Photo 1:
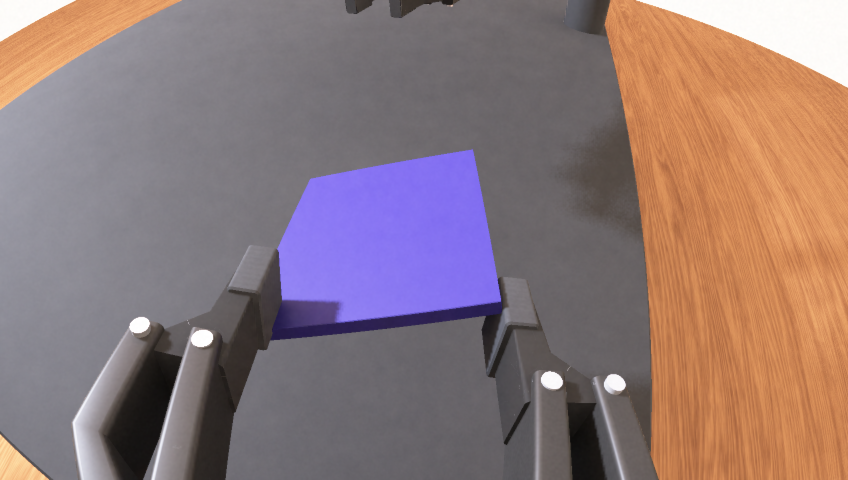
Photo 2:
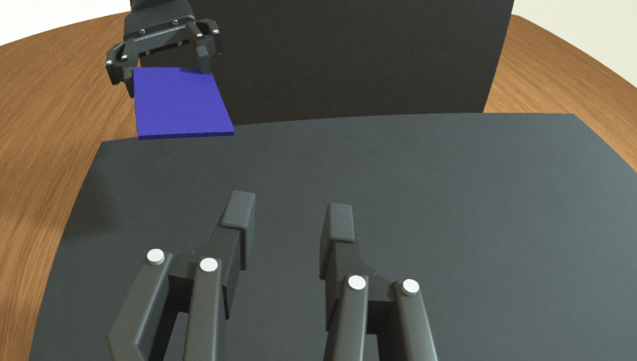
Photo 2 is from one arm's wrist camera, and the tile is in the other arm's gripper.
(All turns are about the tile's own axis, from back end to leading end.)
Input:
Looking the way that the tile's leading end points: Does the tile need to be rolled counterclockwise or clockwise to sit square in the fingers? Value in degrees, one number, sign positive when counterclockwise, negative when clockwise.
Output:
-19
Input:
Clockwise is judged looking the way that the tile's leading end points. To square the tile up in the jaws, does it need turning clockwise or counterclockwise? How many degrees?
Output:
Clockwise, 19°
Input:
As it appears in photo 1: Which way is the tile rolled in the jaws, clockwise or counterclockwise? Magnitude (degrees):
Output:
Counterclockwise, 19°
